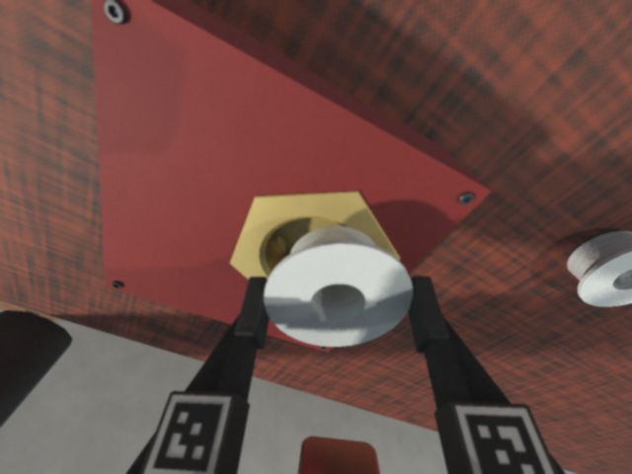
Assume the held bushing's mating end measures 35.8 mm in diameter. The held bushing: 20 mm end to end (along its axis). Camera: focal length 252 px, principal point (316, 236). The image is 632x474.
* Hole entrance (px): (312, 261)
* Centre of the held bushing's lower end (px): (333, 264)
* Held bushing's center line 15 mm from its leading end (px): (336, 293)
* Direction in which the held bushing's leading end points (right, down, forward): [-0.01, -0.56, 0.83]
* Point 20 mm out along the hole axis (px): (309, 302)
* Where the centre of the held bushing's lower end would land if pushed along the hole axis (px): (333, 262)

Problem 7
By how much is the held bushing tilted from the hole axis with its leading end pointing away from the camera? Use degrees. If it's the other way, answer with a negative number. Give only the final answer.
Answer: 3

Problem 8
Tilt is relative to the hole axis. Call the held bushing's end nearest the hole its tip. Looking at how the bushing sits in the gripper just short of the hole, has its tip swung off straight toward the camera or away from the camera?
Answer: Its tip has swung 3° away from the camera.

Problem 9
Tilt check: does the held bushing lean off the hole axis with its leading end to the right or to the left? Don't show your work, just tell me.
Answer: Left

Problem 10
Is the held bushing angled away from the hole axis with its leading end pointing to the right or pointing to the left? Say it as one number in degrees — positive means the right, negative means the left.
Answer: -3
